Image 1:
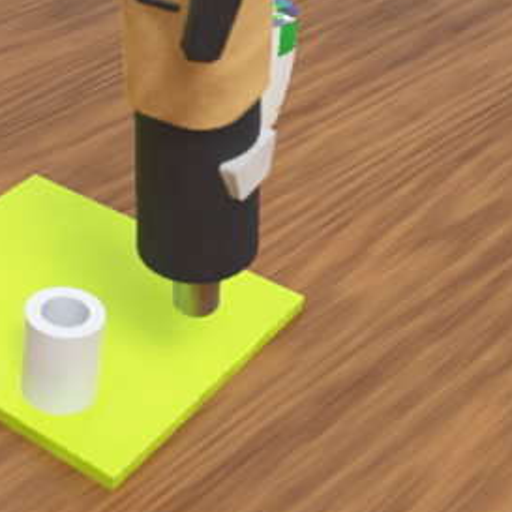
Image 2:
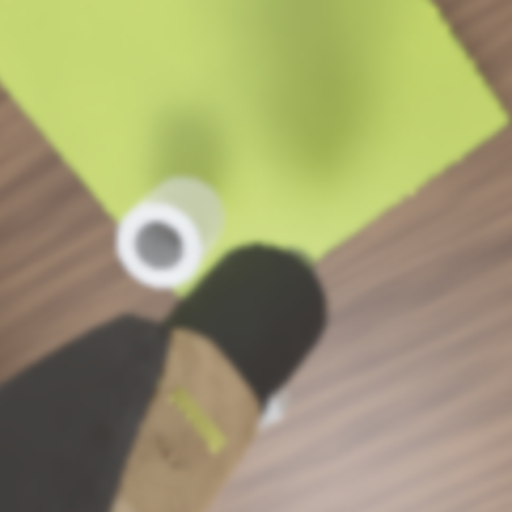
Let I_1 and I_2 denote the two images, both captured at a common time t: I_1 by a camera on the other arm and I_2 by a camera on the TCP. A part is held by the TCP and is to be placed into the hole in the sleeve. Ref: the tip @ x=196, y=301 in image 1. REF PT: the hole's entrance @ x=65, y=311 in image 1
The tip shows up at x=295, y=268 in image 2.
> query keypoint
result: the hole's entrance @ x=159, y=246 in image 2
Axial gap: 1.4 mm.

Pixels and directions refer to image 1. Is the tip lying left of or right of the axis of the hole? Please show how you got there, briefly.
Tip at x=196, y=301, hole at x=65, y=311
Gap along the axis ≈ 1.4 mm
Pushed straight in, it lands at x=195, y=306
Its miss has a component of 128.5 px right
Scale that way ≈ 4.72 px/mm
Offset = 128.5 / 4.72 = 27.2 mm
Answer: right

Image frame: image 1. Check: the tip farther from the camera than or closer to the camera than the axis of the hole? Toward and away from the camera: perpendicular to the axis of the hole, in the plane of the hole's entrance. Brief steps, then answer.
Image 1: tip at x=196, y=301, hole at x=65, y=311
Image 2: tip at x=295, y=268, hole at x=159, y=246
Let g be the gap along the axis, d the offset away from image 1's camera, and s the offset to the right in image 1
s ≈ 27.2 mm
In image 1 it looks 4.8 mm out along the axis: 0.78 g + 0.63 d - 0.05 s = 4.8
In image 2 it looks -14.8 mm out along the axis: 0.4 g - 0.86 d - 0.31 s = -14.8
Solving: g = 1.4 mm, d = 8.1 mm
Answer: farther

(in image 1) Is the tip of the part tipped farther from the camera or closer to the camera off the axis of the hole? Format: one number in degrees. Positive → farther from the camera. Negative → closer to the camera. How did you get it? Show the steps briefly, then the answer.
If it were straight, the part would be seen about 52° from end-on
It's seen about 45° from end-on
Its back end leans 52 - 45 = 7° closer to the camera, so its tip points farther from the camera
Answer: 7

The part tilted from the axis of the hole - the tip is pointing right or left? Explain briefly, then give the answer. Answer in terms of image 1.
Tip at x=196, y=301
50 mm back along its center line: x=196, y=113
If it were straight, that would be at x=233, y=95
The difference has a component of 35.1 px left
At about 5.5 px/mm, that's 35.1 / 5.5 = 6.4 mm
Its back end leans asin(6.4 / 50) = 7° that way, so its tip points right
Answer: right
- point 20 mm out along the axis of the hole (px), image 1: x=72, y=236
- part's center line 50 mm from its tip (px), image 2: x=198, y=386
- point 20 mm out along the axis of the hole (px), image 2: x=130, y=278
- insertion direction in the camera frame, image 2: [0.12, -0.46, 0.88]
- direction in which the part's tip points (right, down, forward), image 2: [0.29, -0.51, 0.81]
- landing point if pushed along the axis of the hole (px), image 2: x=296, y=266

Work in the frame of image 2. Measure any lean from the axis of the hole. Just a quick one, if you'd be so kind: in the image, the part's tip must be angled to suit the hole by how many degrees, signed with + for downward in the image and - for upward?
+4°

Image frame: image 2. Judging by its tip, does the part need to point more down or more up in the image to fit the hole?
down

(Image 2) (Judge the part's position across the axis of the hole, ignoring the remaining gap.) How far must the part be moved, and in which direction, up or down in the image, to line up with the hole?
3.2 mm up

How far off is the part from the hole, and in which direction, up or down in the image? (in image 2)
3.2 mm down

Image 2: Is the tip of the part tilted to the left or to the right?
The tip is tilted to the right.
